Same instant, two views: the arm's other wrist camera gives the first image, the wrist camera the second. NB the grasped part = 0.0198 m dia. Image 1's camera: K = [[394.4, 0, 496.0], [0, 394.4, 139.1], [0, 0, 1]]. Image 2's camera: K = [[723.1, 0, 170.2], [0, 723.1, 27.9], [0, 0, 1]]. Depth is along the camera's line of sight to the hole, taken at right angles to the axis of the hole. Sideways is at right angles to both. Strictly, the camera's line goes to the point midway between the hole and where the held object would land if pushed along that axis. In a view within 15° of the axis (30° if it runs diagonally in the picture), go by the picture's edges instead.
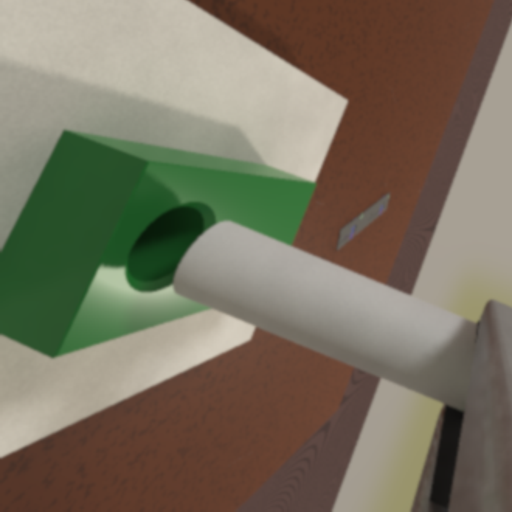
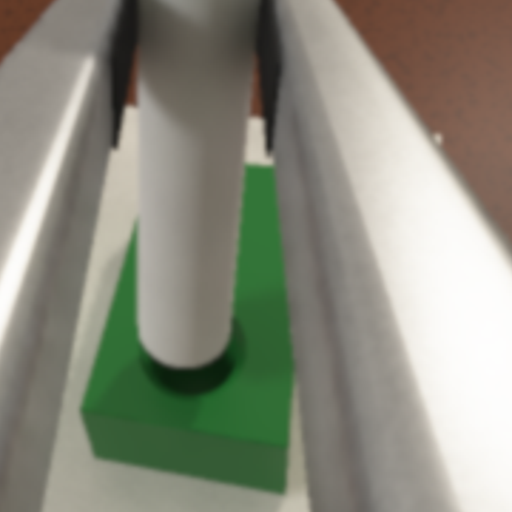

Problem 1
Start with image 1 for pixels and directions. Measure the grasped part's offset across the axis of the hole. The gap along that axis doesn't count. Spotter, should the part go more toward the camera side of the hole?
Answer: No
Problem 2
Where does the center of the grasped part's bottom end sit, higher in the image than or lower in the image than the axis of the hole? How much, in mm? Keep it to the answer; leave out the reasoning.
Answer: 0 mm
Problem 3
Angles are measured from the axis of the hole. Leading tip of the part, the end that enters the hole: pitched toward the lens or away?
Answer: Toward the lens
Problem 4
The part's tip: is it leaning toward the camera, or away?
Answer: toward
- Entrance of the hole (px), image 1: (175, 245)
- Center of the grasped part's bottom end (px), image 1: (207, 256)
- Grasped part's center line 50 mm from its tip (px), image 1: (386, 330)
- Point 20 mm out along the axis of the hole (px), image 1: (240, 272)
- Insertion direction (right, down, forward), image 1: [-0.94, -0.31, 0.12]
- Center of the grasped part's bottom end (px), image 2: (184, 326)
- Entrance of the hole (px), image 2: (192, 346)
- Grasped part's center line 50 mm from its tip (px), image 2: (192, 144)
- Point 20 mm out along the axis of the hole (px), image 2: (187, 296)
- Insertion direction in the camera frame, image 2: [0.07, 0.79, 0.61]
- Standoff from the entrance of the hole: 11 mm
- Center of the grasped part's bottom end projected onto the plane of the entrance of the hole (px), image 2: (187, 352)
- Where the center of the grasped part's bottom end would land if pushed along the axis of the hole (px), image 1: (172, 242)
